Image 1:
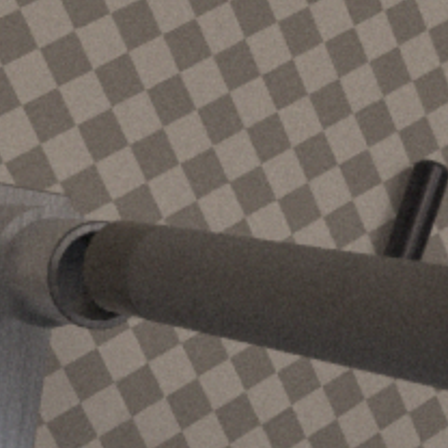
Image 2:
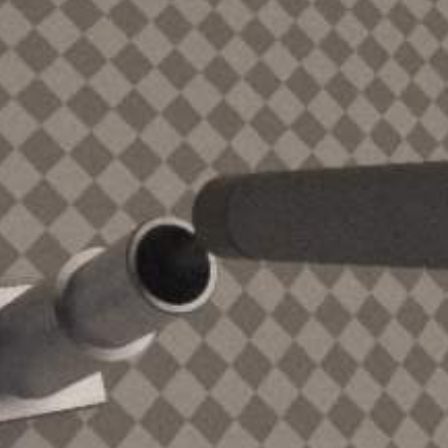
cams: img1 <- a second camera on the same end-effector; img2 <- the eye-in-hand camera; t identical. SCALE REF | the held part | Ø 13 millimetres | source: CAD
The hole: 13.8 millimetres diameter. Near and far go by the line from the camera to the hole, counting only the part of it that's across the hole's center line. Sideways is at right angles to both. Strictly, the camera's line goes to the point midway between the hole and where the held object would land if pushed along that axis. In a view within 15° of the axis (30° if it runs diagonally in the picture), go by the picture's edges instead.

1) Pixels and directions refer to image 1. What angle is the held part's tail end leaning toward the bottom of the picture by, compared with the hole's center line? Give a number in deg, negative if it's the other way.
1
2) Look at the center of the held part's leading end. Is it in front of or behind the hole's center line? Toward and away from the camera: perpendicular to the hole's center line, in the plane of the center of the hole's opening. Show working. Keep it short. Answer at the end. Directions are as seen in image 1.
Image 1: leading end at (117, 265), hole at (100, 275)
Image 2: leading end at (225, 216), hole at (173, 264)
Let g be the gap along the axis, d the offset away from image 1's camera, and s the offset downward in image 1
s ≈ -1.9 mm
In image 1 it looks 2.1 mm out along the axis: 0.32 g + 0.95 d + 0.01 s = 2.1
In image 2 it looks 10.5 mm out along the axis: 0.52 g - 0.3 d - 0.8 s = 10.5
Solving: g = 15.5 mm, d = -3.0 mm
Final answer: In front
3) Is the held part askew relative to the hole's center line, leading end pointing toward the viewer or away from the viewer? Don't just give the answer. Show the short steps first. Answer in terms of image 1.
If it were straight, the held part would be seen about 19° from end-on
It's seen about 36° from end-on
Its tail end leans 36 - 19 = 17° away from the viewer, so its leading end points toward the viewer
Final answer: Toward
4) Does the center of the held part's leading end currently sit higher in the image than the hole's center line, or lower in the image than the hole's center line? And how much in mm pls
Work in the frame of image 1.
Higher, 1.9 mm
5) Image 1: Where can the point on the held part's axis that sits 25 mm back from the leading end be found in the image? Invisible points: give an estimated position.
(233, 287)
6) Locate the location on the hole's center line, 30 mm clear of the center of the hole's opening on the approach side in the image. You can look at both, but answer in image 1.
(173, 288)
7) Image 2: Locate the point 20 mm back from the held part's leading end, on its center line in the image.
(298, 216)
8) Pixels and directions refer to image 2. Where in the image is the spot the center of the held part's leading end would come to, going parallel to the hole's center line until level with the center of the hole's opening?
(179, 245)
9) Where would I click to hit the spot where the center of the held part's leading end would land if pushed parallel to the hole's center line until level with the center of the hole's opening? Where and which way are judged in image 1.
(83, 260)
